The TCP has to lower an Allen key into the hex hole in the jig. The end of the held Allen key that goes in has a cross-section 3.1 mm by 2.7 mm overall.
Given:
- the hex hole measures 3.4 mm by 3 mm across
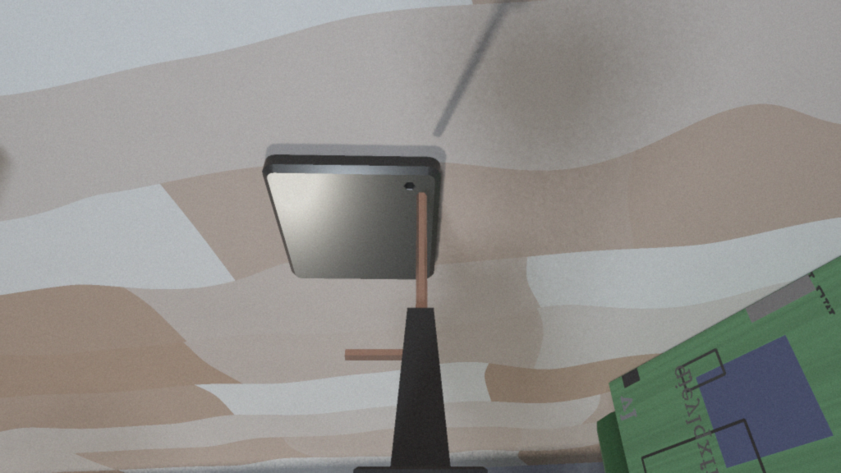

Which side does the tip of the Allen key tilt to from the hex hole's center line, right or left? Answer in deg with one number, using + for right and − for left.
0.0

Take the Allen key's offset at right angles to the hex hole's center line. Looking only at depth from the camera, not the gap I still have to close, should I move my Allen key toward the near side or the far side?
Toward the far side.

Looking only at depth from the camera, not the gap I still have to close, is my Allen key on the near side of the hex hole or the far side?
It's on the near side.

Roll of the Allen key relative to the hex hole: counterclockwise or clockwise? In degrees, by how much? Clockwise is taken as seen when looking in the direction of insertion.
Can't tell exactly from this view: somewhere between 11.0° clockwise and 25.0° counterclockwise. A closer look or another angle would help.

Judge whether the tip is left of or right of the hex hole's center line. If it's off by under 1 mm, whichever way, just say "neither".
Right
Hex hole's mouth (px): (409, 186)
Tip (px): (421, 194)
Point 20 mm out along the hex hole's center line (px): (408, 234)
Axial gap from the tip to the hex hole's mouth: 7 mm
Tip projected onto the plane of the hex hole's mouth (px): (421, 179)
